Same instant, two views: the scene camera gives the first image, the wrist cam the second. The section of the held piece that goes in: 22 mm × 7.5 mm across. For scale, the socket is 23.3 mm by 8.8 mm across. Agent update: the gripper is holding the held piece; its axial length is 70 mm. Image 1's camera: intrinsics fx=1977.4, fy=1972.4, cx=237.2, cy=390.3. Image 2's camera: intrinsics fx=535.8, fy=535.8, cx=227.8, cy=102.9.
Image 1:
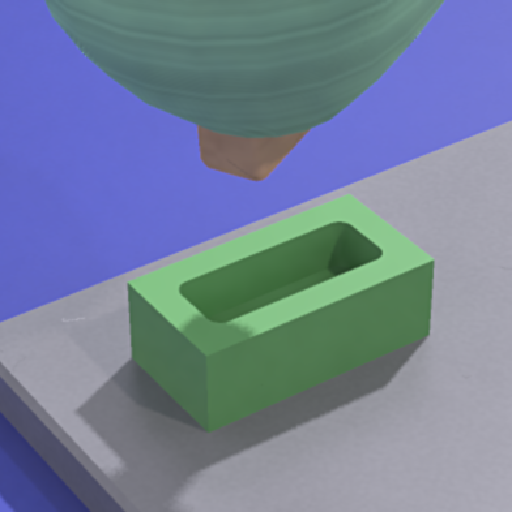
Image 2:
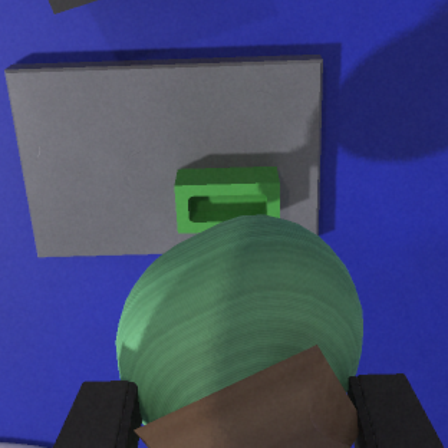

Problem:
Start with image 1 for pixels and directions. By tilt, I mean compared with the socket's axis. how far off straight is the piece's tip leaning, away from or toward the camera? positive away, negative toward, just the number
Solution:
+3°
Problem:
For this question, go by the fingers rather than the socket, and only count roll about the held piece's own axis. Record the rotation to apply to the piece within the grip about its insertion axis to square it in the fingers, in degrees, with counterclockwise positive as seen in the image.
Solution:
-26°
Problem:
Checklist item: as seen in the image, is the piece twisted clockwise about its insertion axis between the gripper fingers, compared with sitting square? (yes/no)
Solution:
No
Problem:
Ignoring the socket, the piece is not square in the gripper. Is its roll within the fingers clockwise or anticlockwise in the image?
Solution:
Anticlockwise
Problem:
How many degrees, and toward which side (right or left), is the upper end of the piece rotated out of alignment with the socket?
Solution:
3° to the left
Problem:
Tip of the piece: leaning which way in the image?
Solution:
Right
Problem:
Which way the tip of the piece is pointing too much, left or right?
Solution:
It points too much to the right.
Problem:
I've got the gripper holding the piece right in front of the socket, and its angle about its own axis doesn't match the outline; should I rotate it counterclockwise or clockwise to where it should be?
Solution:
Rotate it 26° clockwise.
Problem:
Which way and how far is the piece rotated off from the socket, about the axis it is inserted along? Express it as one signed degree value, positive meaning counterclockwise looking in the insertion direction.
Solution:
+26°
